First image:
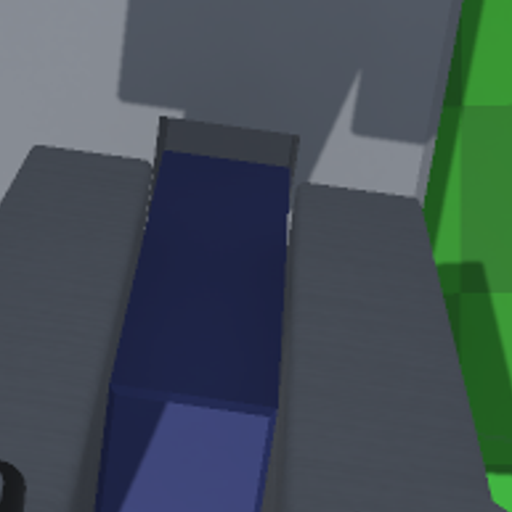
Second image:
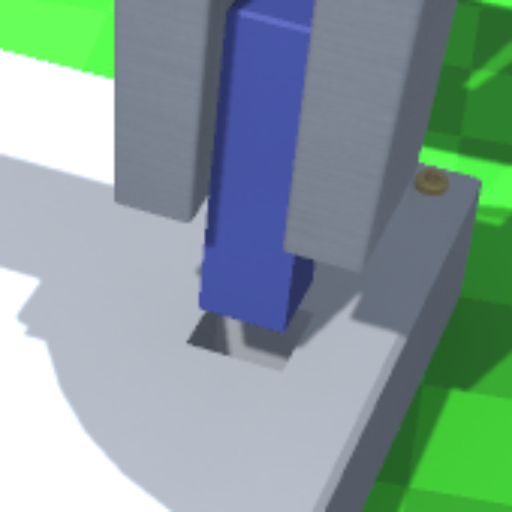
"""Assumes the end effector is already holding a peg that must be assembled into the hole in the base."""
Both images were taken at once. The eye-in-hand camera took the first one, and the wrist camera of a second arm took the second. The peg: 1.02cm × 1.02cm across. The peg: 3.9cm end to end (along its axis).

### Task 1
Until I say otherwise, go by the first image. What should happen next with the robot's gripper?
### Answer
It's lined up and straight, so push it straight in.

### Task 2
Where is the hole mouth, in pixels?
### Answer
(220, 189)

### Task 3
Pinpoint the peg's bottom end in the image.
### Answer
(219, 214)

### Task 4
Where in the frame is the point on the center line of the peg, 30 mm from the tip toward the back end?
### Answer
(193, 398)

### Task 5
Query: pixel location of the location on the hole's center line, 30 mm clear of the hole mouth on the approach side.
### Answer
(194, 361)

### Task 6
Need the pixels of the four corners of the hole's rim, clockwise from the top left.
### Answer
(159, 115), (300, 135), (280, 262), (143, 242)

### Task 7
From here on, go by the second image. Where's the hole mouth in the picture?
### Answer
(250, 328)

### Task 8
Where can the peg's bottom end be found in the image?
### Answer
(255, 297)

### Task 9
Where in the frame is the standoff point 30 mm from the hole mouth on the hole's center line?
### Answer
(275, 108)

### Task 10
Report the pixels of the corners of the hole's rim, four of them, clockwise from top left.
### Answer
(220, 285), (314, 312), (282, 372), (185, 343)

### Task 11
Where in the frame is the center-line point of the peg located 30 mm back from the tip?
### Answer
(282, 72)

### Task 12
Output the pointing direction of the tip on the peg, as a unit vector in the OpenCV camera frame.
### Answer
[-0.07, 0.76, 0.65]

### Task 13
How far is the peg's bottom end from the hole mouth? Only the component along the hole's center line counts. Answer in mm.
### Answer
4.6 mm

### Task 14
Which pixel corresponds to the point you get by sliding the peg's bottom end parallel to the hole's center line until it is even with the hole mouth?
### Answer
(251, 329)

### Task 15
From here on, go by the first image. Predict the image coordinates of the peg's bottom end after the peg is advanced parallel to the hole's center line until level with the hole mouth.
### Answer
(222, 191)
